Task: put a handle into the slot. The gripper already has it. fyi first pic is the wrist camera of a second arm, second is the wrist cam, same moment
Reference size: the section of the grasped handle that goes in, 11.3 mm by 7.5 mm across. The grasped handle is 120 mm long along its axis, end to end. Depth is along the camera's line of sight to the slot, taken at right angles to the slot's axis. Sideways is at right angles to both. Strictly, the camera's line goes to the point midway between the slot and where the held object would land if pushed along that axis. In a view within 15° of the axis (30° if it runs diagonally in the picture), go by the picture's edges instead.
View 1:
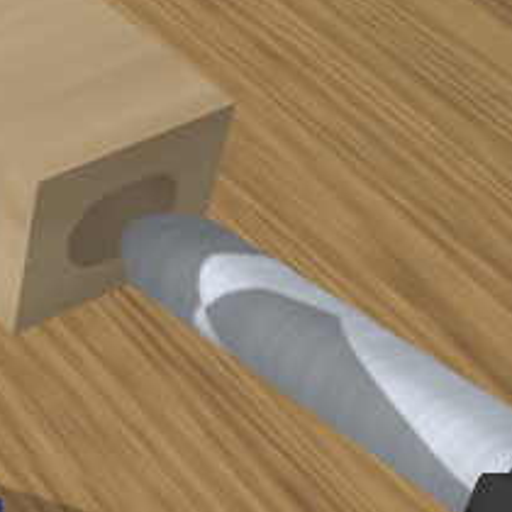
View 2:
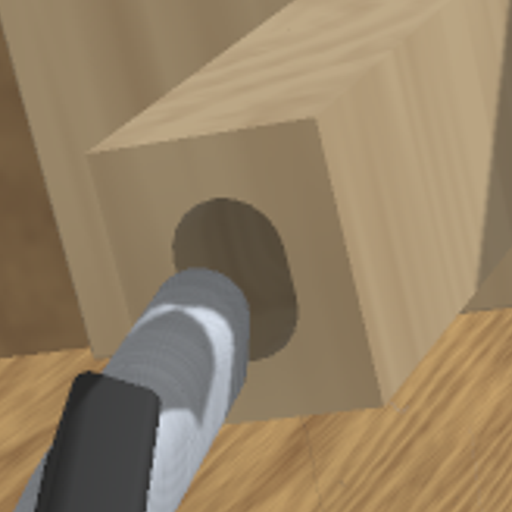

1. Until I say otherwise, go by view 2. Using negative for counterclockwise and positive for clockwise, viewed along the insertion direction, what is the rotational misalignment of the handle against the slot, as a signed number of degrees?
+17°
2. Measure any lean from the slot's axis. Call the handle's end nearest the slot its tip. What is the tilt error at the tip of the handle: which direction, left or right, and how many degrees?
Left, 9°
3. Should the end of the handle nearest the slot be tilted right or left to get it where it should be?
right
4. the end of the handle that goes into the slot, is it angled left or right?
left
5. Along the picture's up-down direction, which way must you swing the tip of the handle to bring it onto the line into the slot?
Upward
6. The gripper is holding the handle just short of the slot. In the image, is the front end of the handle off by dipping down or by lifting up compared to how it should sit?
down
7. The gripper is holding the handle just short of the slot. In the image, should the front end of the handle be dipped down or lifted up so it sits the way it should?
up
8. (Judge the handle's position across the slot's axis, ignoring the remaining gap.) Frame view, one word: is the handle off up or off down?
down
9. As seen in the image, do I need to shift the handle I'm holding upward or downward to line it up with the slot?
upward
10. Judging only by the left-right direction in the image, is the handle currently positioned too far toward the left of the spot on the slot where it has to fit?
Yes
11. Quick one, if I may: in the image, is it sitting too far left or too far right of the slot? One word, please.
left
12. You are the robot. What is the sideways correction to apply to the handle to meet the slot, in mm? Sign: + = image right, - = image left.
+2 mm
